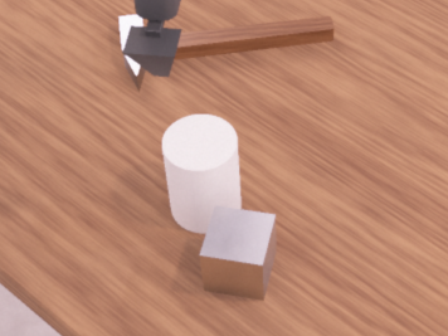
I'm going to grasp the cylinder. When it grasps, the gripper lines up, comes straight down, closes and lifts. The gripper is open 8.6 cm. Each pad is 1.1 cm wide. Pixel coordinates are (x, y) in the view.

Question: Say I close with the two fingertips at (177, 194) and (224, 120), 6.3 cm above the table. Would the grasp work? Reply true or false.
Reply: true
